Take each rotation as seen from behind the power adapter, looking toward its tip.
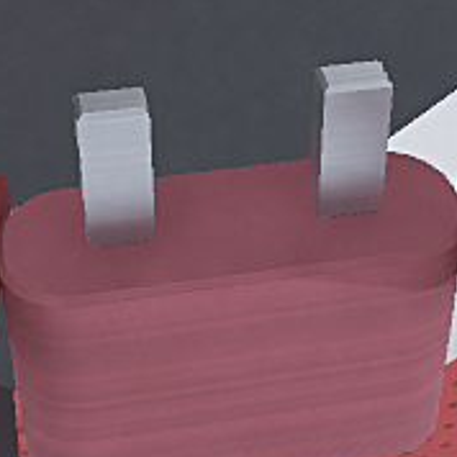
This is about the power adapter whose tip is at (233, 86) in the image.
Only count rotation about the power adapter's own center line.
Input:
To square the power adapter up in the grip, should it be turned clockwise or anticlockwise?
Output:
anticlockwise
